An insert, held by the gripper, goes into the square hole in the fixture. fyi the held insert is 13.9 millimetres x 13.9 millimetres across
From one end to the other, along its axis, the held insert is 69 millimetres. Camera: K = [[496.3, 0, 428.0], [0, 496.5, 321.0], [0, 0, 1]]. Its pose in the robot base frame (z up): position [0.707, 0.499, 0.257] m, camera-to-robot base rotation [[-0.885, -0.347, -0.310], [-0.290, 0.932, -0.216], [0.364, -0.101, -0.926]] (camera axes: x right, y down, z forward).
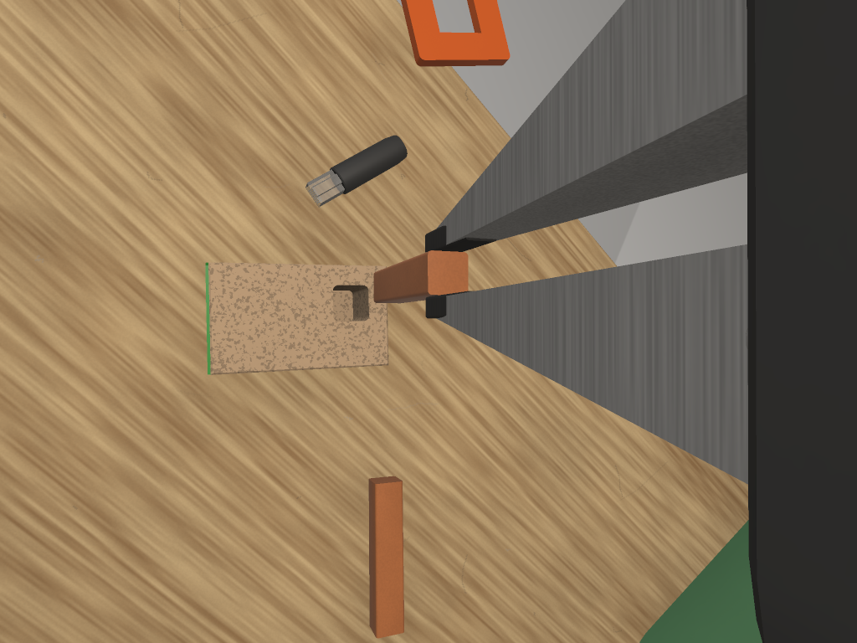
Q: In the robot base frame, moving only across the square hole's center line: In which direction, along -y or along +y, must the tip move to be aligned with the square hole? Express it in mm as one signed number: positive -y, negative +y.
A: -12

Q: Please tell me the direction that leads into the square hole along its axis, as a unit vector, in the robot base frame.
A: [0.03, -0.08, -1.00]

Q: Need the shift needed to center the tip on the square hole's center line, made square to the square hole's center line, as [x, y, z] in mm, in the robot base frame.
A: [13.0, 12.4, -0.6]

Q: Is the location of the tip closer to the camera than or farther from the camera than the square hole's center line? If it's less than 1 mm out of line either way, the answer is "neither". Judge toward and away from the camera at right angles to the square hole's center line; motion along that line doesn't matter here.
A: Farther

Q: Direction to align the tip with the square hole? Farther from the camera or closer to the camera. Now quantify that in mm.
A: 18 mm closer

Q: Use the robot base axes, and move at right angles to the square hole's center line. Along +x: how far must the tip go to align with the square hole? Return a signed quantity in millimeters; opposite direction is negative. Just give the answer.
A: 13

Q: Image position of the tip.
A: x=388, y=287

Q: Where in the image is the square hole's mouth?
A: x=351, y=303

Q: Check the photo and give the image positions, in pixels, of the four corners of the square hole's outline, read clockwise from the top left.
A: x=332, y=285, x=368, y=285, x=369, y=320, x=333, y=321

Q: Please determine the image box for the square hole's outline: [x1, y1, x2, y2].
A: [332, 285, 369, 321]

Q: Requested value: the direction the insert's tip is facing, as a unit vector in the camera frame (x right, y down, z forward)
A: [-0.35, 0.00, 0.94]

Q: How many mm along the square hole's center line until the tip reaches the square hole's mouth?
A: Unclear when looking along the axis: about 0 to 20 mm. A side view would settle it.

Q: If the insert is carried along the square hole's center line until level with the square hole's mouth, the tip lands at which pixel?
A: x=387, y=288

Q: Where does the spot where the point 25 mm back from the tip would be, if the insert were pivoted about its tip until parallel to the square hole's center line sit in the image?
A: x=406, y=282

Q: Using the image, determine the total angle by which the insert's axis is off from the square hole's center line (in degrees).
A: 1.3
